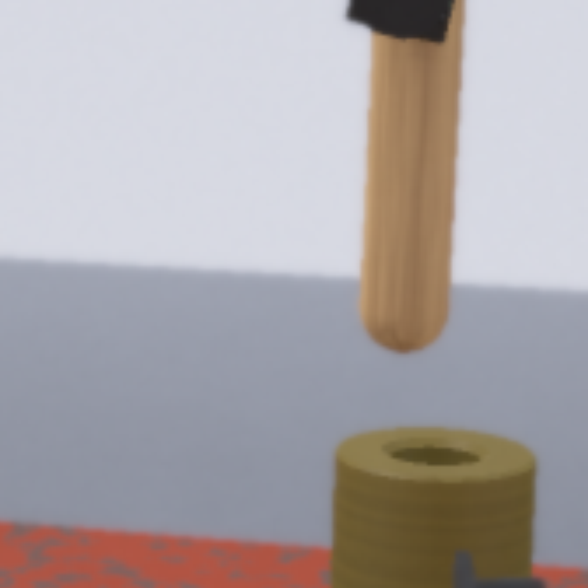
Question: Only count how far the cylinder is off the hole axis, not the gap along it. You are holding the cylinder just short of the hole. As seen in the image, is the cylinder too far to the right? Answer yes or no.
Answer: No
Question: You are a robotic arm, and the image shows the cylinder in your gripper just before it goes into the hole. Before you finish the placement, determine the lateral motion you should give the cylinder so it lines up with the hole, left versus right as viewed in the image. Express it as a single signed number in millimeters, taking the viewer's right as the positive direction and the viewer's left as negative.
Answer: +3.7 mm
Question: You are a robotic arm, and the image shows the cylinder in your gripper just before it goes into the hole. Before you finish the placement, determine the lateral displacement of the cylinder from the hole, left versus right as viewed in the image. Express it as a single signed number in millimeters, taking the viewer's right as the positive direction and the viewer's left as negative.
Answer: -3.7 mm
